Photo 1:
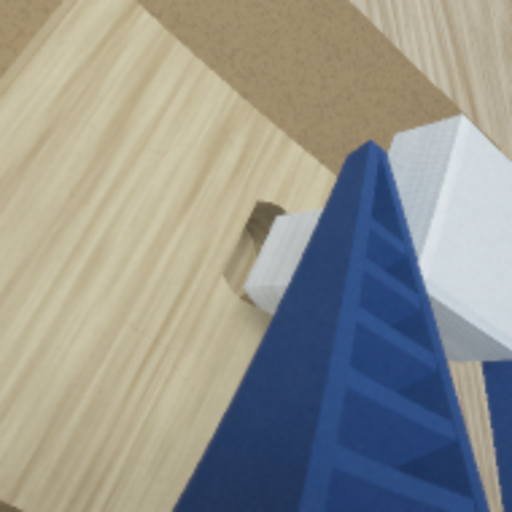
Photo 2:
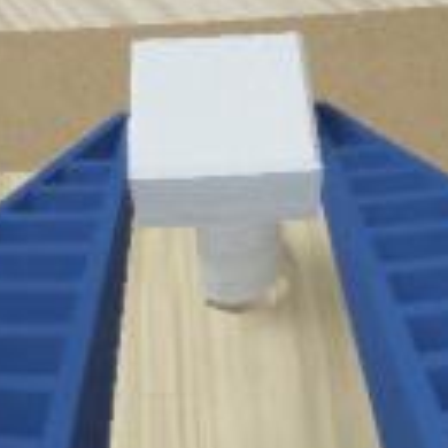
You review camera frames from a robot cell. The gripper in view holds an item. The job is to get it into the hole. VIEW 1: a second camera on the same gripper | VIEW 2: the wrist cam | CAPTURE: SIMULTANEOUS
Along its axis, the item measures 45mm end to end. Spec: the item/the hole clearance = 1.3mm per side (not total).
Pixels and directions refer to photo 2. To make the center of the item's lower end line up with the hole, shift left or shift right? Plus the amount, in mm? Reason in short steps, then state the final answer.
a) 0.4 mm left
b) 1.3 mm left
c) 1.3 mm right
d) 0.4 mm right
Leading end at (230, 259), hole at (238, 264)
Gap along the axis ≈ 8.7 mm
Pushed straight in, it lands at (232, 282)
Its miss has a component of 7.2 px left
Scale that way ≈ 5.38 px/mm
Offset = 7.2 / 5.38 = 1.3 mm
Answer: c
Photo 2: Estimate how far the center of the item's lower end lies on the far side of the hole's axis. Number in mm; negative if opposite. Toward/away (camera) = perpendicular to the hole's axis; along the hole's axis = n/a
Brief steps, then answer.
Photo 2: leading end at (230, 259), hole at (238, 264)
Photo 1: leading end at (281, 265), hole at (264, 254)
Let g be the gap along the axis, d the offset away from photo 2's camera, and s the offset to the right in photo 2
s ≈ -1.3 mm
In photo 2 it looks 1.0 mm out along the axis: 0.5 g + 0.87 d + 0.01 s = 1.0
In photo 1 it looks 2.3 mm across the axis (down is positive): -0.81 d + 0.58 s = 2.3
Solving: g = 8.6 mm, d = -3.8 mm
Answer: -3.8
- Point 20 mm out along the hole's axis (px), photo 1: (339, 246)
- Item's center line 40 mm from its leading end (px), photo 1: (469, 244)
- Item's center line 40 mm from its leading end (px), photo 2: (222, 121)
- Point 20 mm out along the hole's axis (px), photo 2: (235, 207)
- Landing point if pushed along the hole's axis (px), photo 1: (251, 267)
